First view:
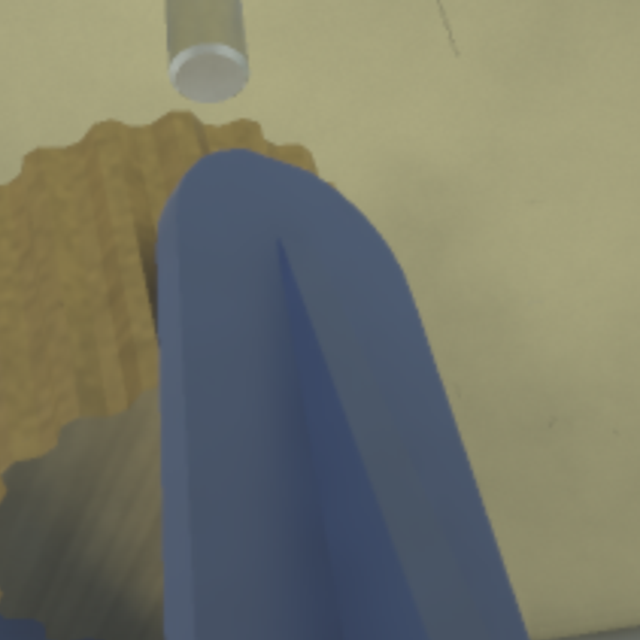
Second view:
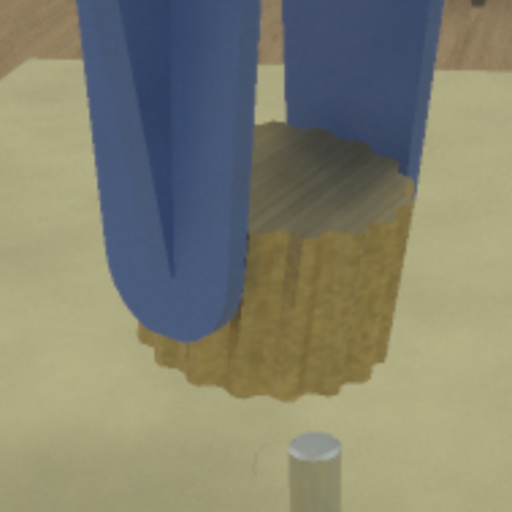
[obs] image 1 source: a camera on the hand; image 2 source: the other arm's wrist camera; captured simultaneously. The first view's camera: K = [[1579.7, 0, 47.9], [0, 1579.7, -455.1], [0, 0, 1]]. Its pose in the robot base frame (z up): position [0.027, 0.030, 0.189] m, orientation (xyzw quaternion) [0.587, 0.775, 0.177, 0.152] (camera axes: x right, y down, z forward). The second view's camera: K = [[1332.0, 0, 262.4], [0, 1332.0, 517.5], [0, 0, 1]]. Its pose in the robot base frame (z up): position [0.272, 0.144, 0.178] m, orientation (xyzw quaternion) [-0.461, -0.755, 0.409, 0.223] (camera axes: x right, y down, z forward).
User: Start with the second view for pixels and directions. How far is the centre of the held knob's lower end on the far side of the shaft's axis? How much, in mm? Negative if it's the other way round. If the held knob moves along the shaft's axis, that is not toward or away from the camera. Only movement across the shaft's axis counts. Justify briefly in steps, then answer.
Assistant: The second view: leading end at (262, 331), shaft at (314, 443)
The first view: leading end at (146, 253), shaft at (209, 78)
Let g be the gap along the axis, d the offset away from the second view's camera, and s the offset to the right in the second view
s ≈ -6.6 mm
In the second view it looks 14.9 mm out along the axis: 0.85 g + 0.52 d + 0.01 s = 14.9
In the first view it looks 13.5 mm out along the axis: 0.72 g - 0.69 d - 0.08 s = 13.5
Solving: g = 17.8 mm, d = -0.3 mm
Answer: -0.3

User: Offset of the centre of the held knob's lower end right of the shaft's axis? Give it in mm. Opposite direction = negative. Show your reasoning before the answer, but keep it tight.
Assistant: Leading end at (262, 331), shaft at (314, 443)
Gap along the axis ≈ 17.8 mm
Pushed straight on, it lands at (267, 446)
Its miss has a component of 47.0 px left
Scale that way ≈ 7.15 px/mm
Offset = 47.0 / 7.15 = 6.6 mm
Answer: -6.6

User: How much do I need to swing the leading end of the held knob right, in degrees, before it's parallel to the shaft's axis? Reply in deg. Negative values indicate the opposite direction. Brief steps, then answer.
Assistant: Leading end at (262, 331)
20 mm back along its center line: (278, 190)
If it were straight, that would be at (255, 185)
The difference has a component of 22.7 px right
At about 8.1 px/mm, that's 22.7 / 8.1 = 2.8 mm
Its tail end leans asin(2.8 / 20) = 8° that way, so its leading end points left
Answer: +8

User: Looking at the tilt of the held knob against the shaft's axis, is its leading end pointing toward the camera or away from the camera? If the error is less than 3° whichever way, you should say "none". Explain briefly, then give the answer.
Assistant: Leading end at (262, 331)
20 mm back along its center line: (278, 190)
If it were straight, that would be at (255, 185)
The difference has a component of 3.9 px toward the camera
At about 2.93 px/mm, that's 3.9 / 2.93 = 1.3 mm
Its tail end leans asin(1.3 / 20) = 4° that way, so its leading end points away from the camera
Answer: away

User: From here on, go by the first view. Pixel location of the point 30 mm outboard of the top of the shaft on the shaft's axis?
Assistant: (234, 376)

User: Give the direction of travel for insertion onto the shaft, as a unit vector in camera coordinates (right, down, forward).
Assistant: [0.03, -0.45, 0.89]

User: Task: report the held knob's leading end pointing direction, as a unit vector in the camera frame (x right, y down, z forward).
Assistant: [-0.12, -0.48, 0.87]

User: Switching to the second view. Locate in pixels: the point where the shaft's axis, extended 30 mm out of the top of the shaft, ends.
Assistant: (310, 241)

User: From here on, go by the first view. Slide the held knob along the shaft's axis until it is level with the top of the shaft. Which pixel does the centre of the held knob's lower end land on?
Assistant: (140, 91)

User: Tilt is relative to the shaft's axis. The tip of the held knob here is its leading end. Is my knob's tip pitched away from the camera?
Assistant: No.

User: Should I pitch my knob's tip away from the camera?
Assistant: Yes.

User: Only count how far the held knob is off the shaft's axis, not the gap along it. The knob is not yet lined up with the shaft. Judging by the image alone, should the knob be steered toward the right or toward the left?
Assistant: Toward the right
